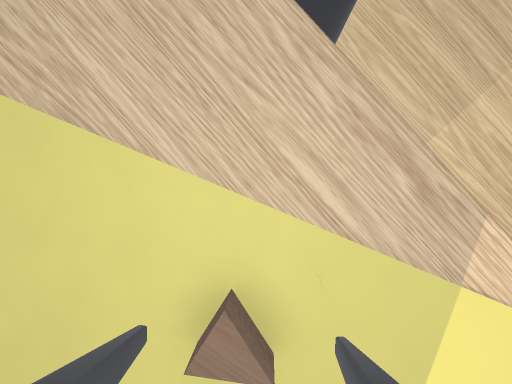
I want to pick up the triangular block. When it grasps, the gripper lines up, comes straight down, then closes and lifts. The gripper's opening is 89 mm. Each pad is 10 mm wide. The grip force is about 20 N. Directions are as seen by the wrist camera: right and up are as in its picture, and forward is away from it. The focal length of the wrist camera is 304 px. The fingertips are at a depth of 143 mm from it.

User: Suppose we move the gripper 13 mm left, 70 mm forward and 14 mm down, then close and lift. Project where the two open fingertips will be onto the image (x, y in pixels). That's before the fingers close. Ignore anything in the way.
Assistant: (164, 307) and (290, 314)

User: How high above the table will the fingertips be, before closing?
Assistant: 21 mm

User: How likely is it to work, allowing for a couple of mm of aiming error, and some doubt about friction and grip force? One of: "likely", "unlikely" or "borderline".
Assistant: unlikely

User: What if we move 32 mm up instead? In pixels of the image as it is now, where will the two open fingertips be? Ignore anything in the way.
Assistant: (146, 267) and (335, 277)

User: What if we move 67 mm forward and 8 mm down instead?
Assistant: (182, 300) and (310, 307)
